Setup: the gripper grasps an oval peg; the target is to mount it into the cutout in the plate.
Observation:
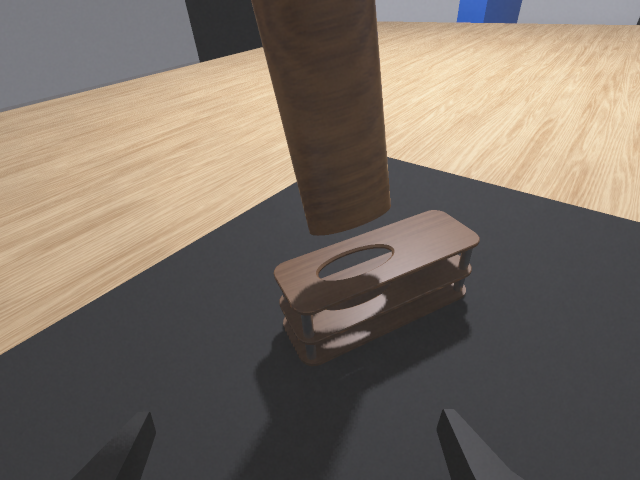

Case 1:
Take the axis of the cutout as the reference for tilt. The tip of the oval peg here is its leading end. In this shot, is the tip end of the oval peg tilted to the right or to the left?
It's tilted to the right.
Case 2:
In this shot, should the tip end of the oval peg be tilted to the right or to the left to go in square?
It should be tilted to the left.
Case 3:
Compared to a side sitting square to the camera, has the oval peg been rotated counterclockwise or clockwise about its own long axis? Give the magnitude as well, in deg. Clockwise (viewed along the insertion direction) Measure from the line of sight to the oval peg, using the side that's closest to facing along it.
Counterclockwise, 18°
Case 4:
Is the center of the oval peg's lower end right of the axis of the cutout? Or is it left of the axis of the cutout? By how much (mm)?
Left, 2 mm
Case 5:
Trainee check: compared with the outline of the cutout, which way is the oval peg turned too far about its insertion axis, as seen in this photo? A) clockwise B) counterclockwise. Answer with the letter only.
A
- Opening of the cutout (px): (356, 261)
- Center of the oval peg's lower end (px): (350, 218)
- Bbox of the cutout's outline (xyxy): [317, 245, 392, 279]
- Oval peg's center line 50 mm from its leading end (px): (332, 104)
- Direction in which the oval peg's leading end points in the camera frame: [0.18, 0.78, 0.59]
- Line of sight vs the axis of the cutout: 49°
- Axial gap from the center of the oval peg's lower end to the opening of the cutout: 24 mm
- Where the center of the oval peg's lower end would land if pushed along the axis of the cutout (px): (351, 260)
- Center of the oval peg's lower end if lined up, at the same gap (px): (356, 219)
